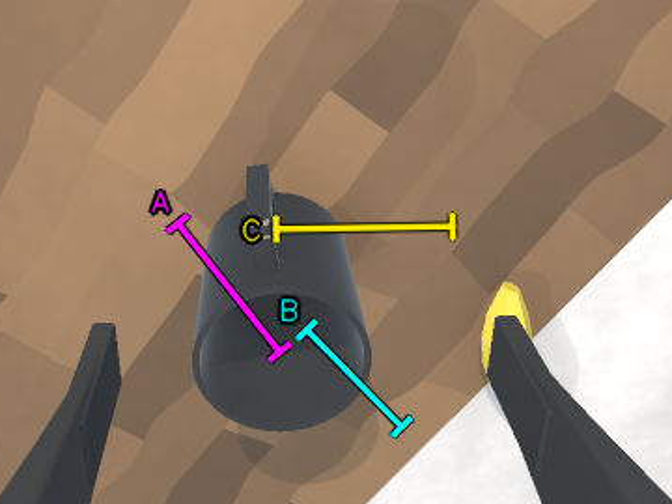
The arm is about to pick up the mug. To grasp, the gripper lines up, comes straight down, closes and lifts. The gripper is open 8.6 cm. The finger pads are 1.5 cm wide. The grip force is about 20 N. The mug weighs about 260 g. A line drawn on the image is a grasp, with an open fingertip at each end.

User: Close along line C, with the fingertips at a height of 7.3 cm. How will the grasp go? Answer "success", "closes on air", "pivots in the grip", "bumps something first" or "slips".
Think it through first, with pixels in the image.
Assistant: Open fingertips: [276, 229] and [452, 226]
Way in: a finger hits the mug at [267, 258].
Answer: bumps something first
